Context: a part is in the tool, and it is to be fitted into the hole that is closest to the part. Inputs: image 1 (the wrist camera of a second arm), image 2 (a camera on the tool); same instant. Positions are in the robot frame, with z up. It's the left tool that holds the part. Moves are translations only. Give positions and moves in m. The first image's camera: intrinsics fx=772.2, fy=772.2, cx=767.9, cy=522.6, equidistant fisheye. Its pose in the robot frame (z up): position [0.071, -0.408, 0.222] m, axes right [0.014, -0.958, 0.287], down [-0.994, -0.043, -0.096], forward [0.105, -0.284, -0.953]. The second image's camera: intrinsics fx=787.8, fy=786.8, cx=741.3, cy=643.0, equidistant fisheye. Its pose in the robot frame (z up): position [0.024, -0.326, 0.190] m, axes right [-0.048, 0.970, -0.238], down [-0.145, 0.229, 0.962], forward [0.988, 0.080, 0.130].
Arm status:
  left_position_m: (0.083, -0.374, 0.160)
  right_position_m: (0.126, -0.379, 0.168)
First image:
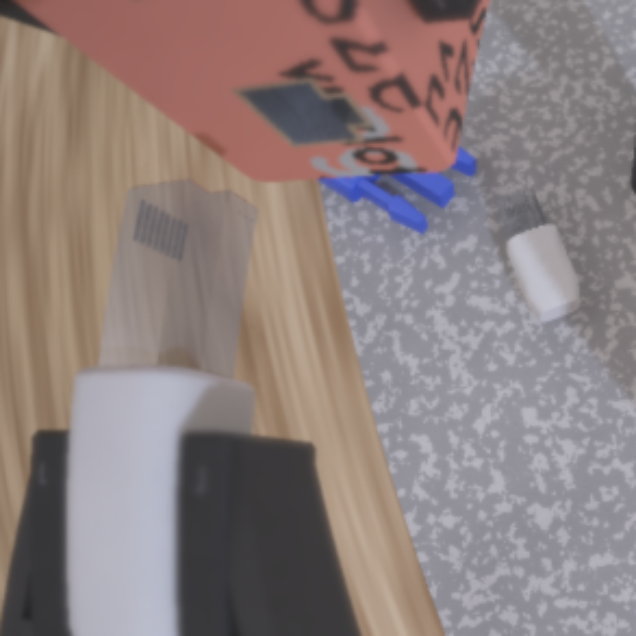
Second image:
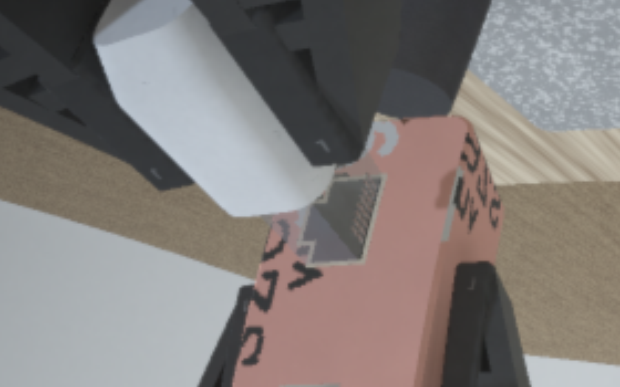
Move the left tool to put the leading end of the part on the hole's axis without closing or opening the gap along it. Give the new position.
(0.084, -0.381, 0.155)
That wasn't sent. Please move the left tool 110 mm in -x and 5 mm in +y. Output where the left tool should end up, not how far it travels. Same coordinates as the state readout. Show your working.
Now at (0.083, -0.374, 0.160)
Move by (-0.110, 0.005, 0.000)
x: 0.083 - 0.110 = -0.027
y: -0.374 + 0.005 = -0.369
z: 0.160 + 0.000 = 0.160
So: (-0.027, -0.369, 0.160)
